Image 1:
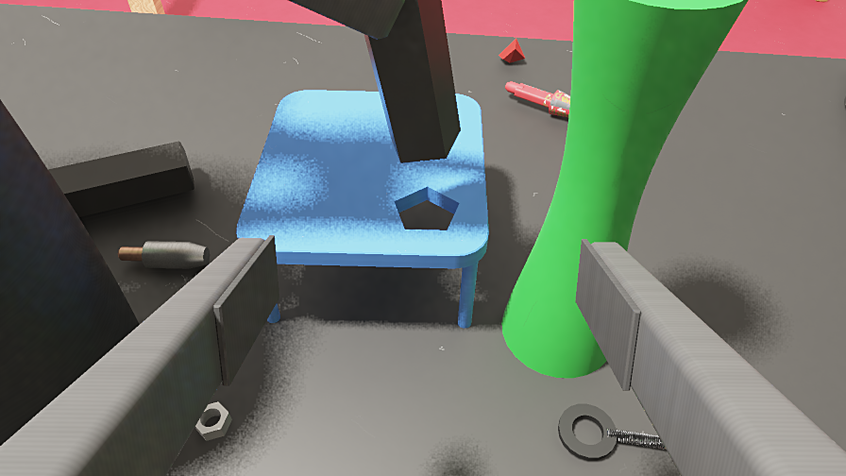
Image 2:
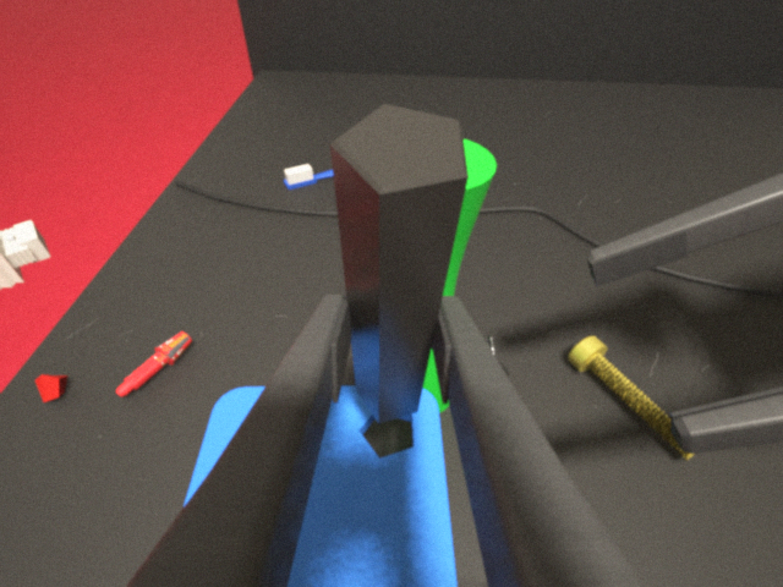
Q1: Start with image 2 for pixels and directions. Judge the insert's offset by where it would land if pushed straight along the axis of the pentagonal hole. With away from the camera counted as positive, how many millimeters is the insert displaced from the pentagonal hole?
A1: -0.7 mm
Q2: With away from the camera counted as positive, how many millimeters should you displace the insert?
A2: 0.7 mm
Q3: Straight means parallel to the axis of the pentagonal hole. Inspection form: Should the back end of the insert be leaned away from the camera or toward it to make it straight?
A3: The back end should be leaned 10° away from the camera.
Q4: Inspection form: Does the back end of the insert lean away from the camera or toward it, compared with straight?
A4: The back end leans 10° toward the camera.
